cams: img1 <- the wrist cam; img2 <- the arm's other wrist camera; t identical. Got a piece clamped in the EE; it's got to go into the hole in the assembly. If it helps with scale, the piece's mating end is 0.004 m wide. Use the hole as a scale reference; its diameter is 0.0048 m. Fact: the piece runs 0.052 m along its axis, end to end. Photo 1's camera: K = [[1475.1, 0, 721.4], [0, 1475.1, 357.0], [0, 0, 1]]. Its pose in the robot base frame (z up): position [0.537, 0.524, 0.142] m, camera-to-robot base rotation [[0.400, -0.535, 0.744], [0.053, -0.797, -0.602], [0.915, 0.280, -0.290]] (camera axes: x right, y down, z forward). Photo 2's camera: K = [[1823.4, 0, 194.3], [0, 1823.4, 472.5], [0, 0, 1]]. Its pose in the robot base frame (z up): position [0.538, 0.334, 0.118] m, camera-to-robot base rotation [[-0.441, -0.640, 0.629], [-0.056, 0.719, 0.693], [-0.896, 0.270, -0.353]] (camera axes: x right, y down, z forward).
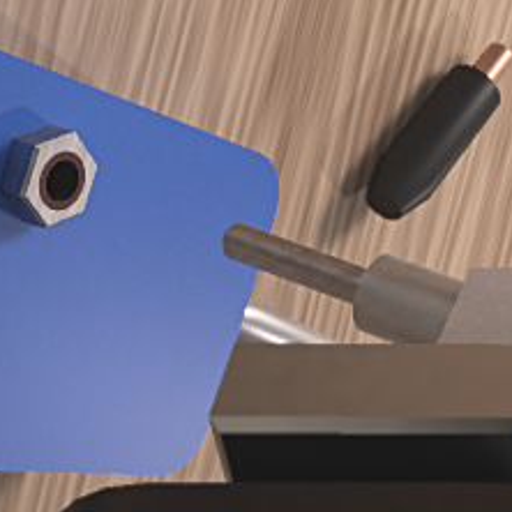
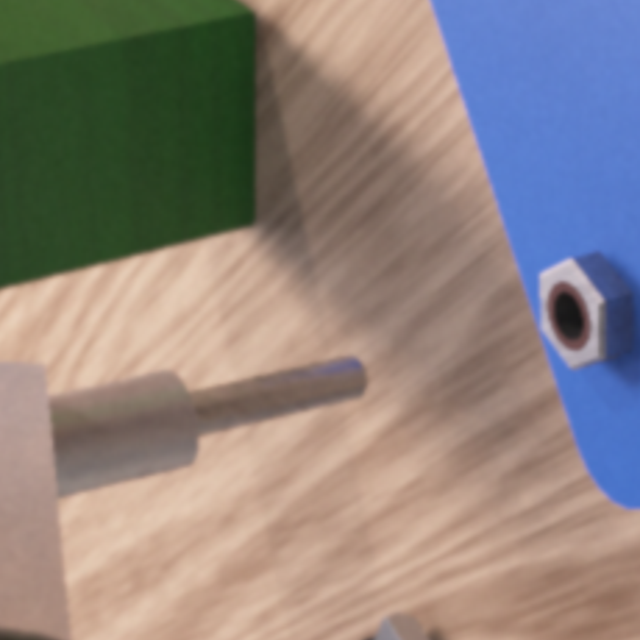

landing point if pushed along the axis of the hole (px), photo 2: [571, 314]
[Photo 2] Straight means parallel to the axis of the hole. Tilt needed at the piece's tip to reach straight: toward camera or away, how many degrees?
Toward, 2°
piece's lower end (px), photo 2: [359, 375]
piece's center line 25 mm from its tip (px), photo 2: [100, 436]
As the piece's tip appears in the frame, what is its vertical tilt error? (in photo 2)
Tip tilted down
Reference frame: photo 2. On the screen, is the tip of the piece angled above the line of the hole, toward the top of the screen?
No
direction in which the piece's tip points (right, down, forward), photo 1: [-0.91, -0.33, 0.25]
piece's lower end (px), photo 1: [230, 238]
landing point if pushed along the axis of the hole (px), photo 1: [61, 185]
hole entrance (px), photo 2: [568, 316]
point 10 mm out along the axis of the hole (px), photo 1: [135, 203]
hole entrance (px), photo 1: [62, 181]
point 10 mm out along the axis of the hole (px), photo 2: [478, 342]
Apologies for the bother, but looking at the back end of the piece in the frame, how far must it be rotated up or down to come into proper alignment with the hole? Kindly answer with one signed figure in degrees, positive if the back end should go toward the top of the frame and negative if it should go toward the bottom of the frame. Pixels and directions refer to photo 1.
+3°
